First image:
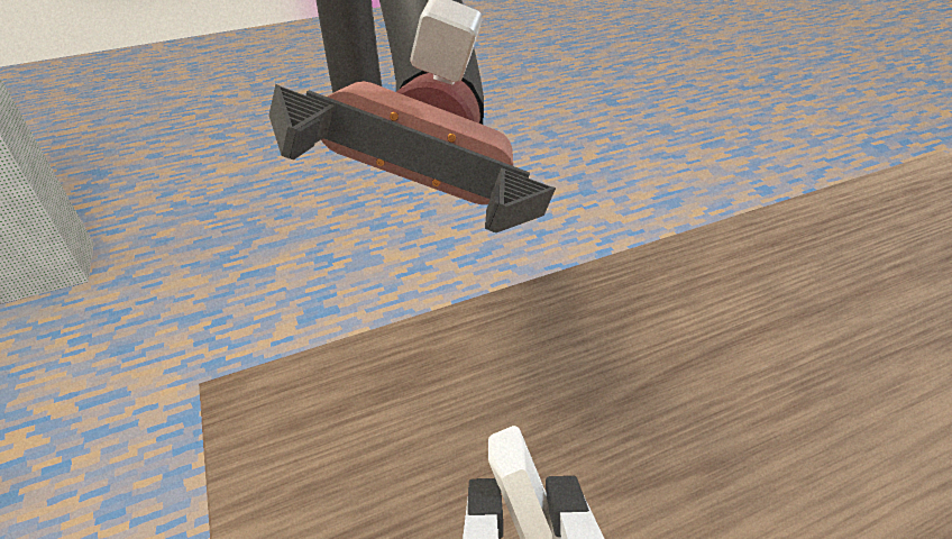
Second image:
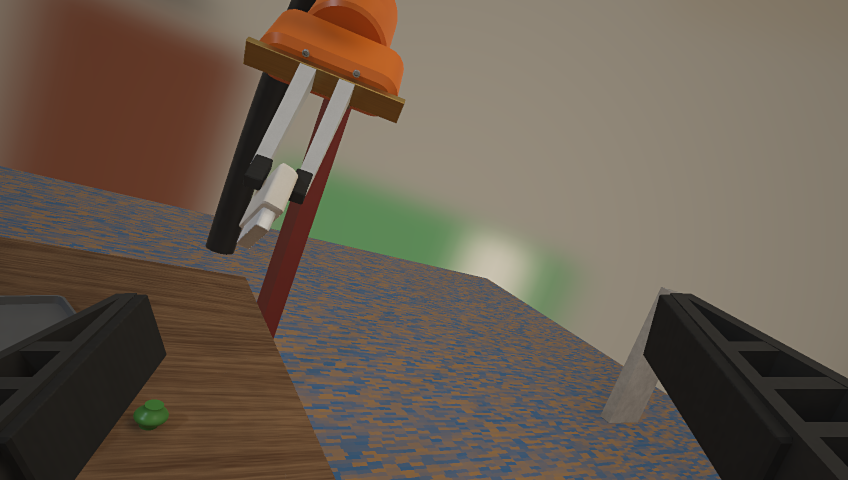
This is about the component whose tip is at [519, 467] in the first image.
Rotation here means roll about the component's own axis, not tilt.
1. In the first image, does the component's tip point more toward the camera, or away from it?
Away
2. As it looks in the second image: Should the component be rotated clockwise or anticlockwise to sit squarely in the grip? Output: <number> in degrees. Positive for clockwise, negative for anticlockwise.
-21
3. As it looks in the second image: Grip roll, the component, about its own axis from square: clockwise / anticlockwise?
Clockwise
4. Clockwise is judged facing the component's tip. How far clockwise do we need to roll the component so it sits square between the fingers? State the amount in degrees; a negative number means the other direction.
-21
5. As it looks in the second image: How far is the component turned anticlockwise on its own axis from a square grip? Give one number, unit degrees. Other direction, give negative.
-21
